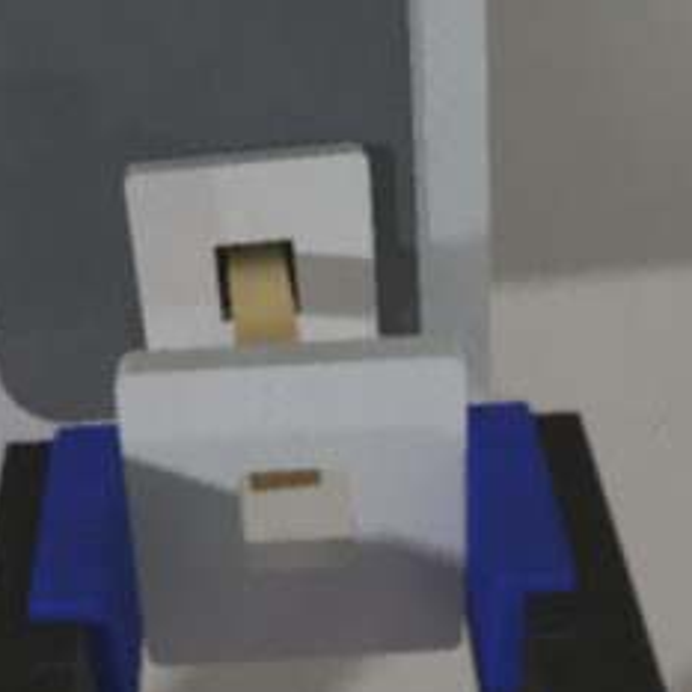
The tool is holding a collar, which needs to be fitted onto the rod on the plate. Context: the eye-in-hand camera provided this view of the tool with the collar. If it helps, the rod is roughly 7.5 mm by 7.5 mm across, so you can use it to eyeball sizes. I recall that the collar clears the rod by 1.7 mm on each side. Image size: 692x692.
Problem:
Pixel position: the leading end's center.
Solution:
(297,492)

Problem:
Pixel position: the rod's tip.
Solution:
(283,456)

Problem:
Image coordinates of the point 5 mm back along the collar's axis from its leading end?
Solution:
(298,516)

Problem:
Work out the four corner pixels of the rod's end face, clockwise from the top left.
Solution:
(243,428), (316,420), (321,485), (250,492)

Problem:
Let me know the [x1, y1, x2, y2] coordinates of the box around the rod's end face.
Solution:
[243, 420, 321, 492]

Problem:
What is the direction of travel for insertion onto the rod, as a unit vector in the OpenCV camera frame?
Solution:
[-0.08, -0.49, 0.87]

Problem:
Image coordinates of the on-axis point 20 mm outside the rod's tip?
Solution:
(297,553)

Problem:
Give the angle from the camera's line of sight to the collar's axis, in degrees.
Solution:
28°

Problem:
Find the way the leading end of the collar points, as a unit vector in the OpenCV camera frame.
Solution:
[-0.04, -0.49, 0.87]

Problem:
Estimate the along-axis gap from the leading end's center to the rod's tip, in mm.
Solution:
7 mm

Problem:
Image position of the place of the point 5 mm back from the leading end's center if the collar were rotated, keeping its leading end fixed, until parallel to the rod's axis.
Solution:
(300,516)

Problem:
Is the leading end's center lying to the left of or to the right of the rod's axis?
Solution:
Right

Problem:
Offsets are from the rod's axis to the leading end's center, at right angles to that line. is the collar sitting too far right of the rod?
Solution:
yes

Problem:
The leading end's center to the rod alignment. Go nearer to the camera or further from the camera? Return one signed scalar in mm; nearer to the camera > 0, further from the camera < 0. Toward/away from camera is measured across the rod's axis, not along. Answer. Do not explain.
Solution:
1

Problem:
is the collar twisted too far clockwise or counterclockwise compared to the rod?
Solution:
clockwise

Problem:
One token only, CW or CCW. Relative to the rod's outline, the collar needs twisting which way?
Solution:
CCW

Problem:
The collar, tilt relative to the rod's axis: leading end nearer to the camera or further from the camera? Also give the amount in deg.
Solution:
0°

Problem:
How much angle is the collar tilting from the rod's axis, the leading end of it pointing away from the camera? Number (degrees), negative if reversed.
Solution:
0

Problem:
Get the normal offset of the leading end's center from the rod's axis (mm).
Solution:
1 mm
